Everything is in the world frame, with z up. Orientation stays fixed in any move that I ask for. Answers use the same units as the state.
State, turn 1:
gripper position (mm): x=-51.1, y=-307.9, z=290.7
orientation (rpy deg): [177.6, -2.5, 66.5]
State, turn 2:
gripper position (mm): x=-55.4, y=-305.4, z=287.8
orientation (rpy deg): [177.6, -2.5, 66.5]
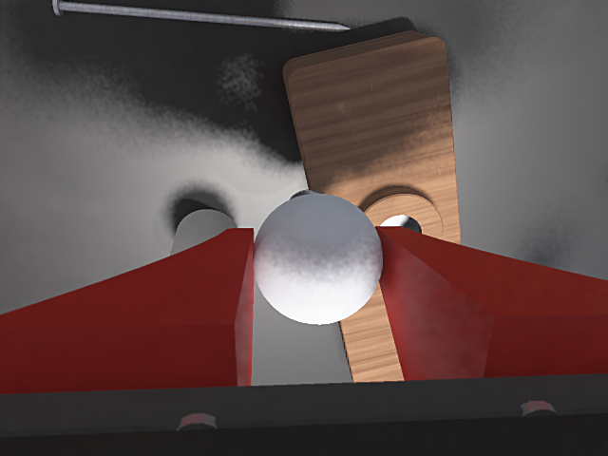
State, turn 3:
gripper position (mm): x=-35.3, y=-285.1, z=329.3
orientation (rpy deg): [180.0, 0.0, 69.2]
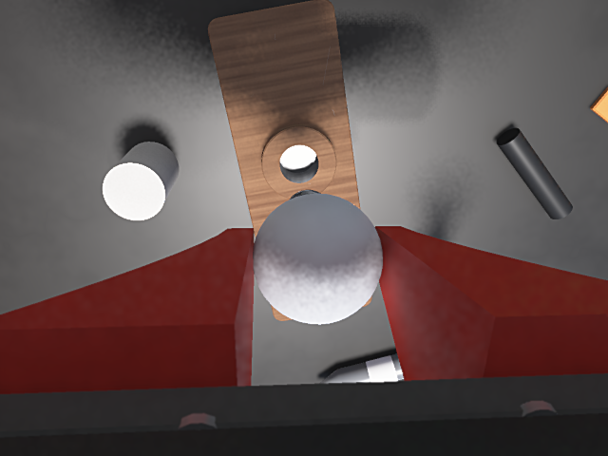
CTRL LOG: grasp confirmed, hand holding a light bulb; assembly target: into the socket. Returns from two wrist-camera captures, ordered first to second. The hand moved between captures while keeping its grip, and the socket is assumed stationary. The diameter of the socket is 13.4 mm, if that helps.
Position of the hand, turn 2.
x=-55.4, y=-305.4, z=287.8
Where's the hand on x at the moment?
-35.3
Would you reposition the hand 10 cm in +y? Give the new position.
x=-35.3, y=-185.1, z=329.3
